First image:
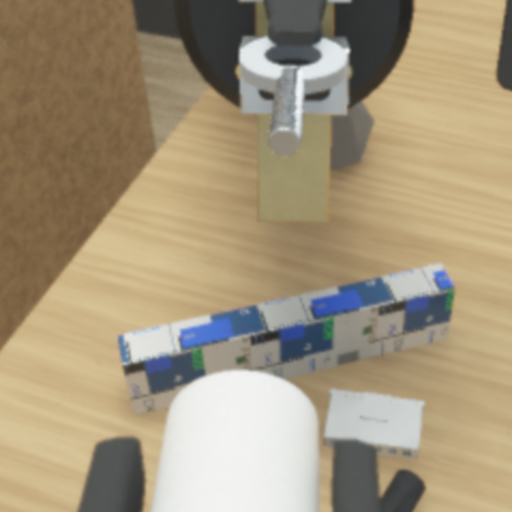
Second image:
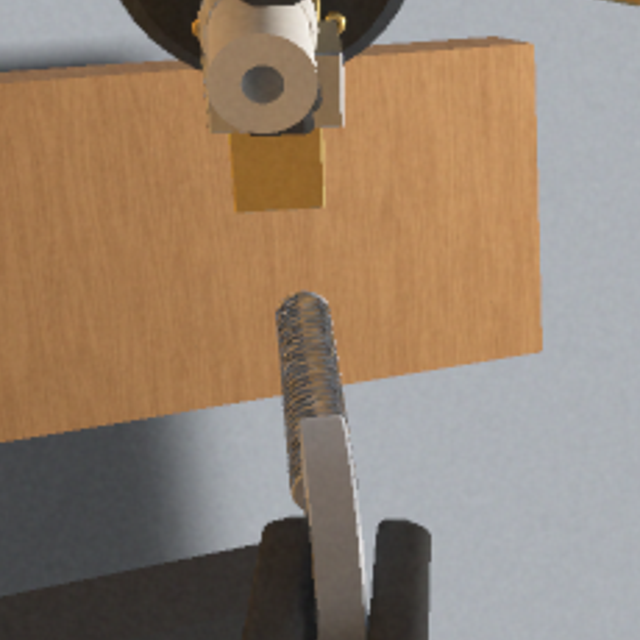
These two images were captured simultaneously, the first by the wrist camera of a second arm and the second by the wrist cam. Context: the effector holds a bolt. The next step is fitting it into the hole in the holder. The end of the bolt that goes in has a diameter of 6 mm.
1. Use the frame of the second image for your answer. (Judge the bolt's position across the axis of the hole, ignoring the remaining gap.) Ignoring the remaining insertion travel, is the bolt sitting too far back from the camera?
No.

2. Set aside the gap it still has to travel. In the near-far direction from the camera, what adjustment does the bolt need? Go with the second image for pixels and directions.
Move it farther from the camera.

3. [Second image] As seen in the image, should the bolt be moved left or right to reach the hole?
Left

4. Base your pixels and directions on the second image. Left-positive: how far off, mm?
-2.5 mm

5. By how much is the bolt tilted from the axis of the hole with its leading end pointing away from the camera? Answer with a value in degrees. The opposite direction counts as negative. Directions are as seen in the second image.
+2
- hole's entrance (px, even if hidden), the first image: (243, 425)
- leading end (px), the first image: (284, 142)
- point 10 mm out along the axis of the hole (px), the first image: (248, 364)
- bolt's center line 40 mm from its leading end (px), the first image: (294, 52)
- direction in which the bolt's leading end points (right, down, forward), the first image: [-0.03, 0.55, -0.83]
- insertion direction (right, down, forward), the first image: [0.00, 0.55, -0.84]
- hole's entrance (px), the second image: (262, 84)
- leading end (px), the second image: (302, 312)
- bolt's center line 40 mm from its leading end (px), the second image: (338, 611)
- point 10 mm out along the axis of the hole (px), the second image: (265, 114)
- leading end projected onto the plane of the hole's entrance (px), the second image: (277, 64)
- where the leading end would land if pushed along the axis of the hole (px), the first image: (272, 411)
